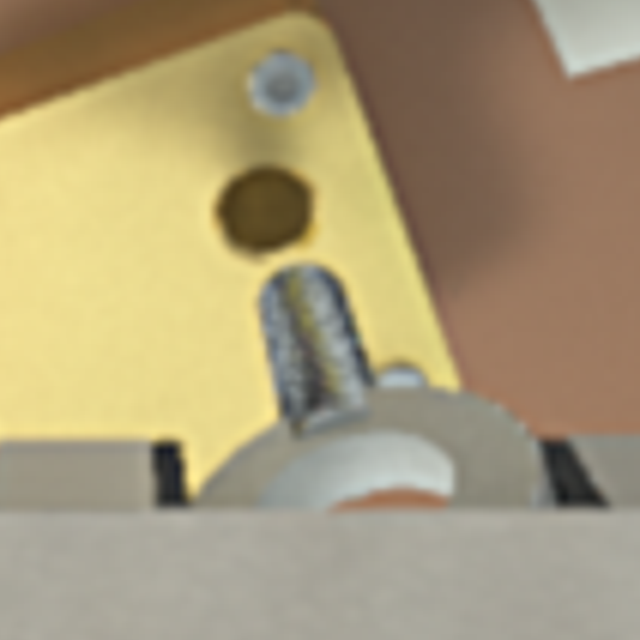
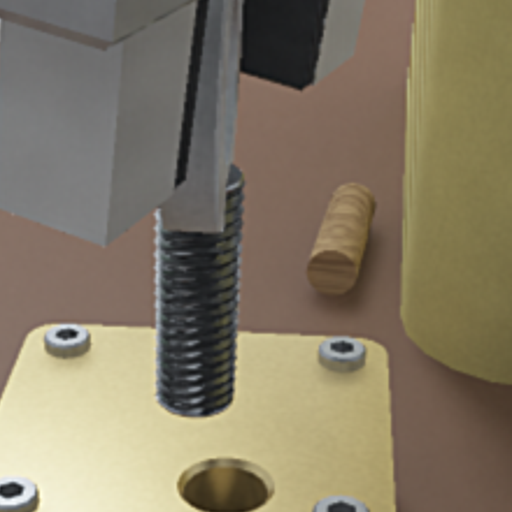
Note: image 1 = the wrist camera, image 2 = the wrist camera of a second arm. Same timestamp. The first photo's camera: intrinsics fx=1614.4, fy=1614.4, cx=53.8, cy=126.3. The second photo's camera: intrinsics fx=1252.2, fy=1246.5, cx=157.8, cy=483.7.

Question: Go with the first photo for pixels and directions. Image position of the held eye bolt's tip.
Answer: (301, 300)
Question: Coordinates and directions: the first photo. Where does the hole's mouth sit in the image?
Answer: (267, 214)
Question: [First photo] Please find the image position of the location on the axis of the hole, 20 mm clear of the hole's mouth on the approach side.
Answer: (295, 325)
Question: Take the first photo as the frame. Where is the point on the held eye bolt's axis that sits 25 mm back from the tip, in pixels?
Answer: (347, 468)
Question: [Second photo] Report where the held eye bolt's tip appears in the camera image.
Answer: (195, 398)
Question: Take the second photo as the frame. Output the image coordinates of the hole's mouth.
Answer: (225, 485)
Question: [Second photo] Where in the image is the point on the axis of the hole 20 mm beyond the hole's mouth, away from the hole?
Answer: (229, 316)
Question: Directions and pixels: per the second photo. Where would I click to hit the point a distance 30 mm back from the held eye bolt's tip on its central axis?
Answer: (202, 100)
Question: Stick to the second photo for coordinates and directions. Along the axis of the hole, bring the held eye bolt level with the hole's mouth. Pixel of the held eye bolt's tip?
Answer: (194, 487)
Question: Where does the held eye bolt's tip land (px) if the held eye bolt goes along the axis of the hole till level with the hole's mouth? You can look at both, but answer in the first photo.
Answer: (286, 241)
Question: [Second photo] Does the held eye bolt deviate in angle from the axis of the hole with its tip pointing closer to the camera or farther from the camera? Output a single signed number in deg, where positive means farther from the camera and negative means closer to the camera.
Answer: 0
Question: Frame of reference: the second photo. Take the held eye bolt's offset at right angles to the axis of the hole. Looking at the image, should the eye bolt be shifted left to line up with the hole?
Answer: No
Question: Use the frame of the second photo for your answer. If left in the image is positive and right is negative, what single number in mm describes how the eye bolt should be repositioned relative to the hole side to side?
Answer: -3 mm
